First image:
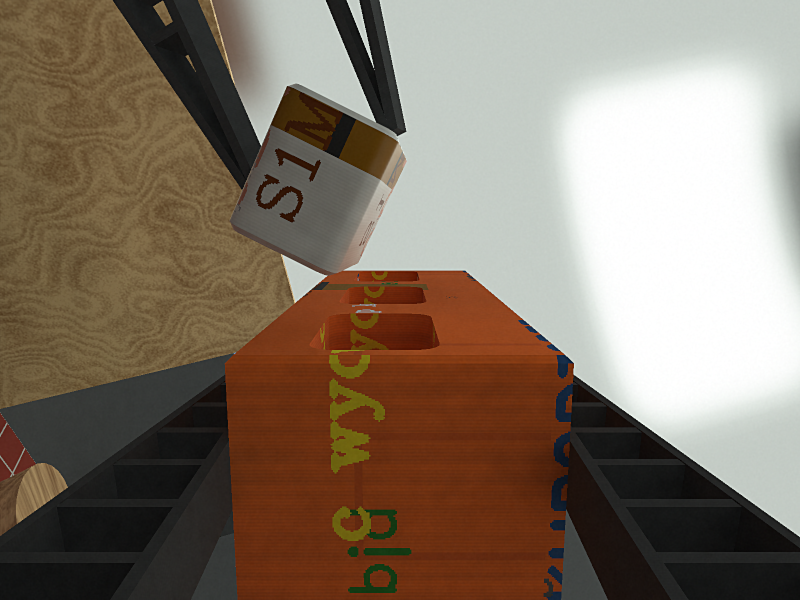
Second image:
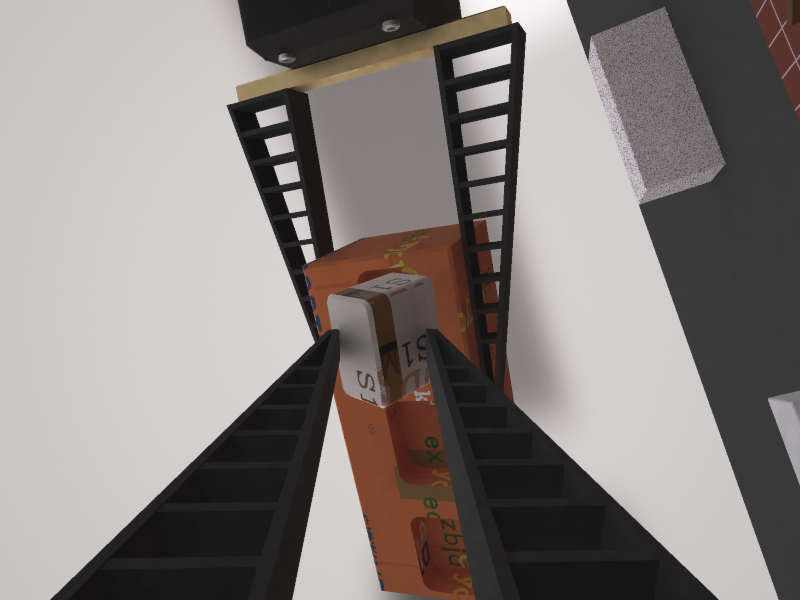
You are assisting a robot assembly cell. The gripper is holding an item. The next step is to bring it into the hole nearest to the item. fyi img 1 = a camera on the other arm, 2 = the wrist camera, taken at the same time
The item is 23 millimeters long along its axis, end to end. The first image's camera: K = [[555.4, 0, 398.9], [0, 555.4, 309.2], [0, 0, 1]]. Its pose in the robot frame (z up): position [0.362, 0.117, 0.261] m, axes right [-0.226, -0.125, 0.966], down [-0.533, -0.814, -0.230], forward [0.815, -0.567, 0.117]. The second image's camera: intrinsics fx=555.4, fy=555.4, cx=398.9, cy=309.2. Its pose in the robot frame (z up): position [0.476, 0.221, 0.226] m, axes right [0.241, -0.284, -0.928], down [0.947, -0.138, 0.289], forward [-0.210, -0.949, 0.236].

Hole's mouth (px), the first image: (377, 329)
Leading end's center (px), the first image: (299, 248)
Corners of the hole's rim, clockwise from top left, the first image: (330, 313), (430, 313), (441, 349), (305, 349)
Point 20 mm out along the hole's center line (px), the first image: (376, 215)
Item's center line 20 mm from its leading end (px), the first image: (350, 139)
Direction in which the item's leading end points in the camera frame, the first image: [-0.44, 0.88, 0.16]
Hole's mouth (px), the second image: (395, 317)
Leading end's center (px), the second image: (418, 323)
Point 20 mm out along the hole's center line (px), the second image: (369, 340)
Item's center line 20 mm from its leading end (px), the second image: (362, 348)
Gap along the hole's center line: 14.3 mm
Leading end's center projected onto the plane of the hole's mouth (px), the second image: (433, 307)
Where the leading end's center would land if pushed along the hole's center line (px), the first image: (302, 331)

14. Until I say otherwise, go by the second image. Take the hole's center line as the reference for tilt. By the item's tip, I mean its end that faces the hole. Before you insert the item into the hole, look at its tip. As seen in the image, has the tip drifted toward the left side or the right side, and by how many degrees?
The right side, 26 degrees

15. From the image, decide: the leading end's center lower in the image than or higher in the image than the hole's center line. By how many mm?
Higher, 4.8 mm

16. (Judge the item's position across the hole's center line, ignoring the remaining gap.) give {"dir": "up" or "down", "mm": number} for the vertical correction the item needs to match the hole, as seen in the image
{"dir": "down", "mm": 4.8}

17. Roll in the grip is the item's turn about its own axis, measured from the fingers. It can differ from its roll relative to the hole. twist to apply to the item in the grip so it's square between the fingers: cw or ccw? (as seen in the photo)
cw

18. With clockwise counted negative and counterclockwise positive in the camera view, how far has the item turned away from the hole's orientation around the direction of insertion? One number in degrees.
-4°

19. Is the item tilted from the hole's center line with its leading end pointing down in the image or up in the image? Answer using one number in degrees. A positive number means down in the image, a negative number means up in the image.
-5

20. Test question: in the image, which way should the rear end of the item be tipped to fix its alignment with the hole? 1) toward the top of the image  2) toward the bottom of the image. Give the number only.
1

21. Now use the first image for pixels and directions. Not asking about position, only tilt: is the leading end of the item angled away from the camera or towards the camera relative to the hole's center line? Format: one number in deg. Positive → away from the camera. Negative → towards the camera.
+4

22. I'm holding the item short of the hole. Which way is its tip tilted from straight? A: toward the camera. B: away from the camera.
B
